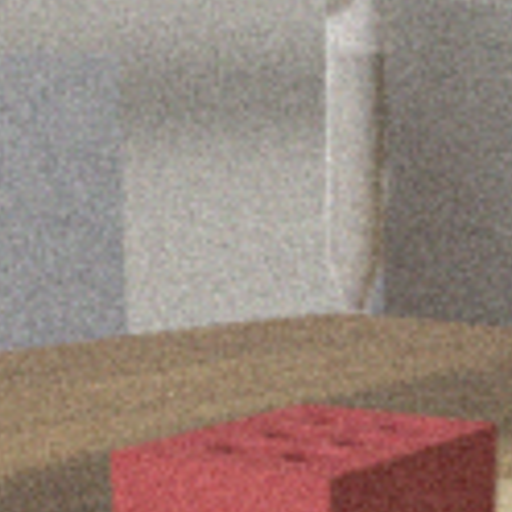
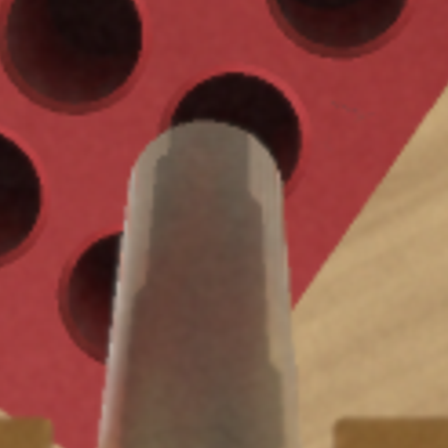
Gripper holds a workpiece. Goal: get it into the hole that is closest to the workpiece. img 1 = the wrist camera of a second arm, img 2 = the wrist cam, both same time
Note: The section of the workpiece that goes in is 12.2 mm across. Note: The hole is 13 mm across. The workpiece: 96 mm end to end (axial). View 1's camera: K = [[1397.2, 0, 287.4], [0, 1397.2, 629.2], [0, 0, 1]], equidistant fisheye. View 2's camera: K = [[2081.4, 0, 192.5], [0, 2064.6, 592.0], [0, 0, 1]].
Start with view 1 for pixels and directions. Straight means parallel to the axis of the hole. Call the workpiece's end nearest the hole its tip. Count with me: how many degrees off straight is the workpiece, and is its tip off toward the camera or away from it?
9 degrees, away from the camera.
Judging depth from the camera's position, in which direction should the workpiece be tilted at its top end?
Away from the camera's position
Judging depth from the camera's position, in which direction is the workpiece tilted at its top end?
Toward the camera's position
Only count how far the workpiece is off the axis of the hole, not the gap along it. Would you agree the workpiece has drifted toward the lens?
No
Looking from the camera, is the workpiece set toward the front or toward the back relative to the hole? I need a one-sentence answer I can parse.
It is set toward the back.
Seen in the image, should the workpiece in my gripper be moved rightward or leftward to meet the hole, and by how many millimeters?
Rightward, 2.1 mm
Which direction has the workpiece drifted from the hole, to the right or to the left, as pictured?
It has drifted to the left.
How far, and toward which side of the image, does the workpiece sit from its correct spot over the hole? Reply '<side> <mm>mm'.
left 2.1mm
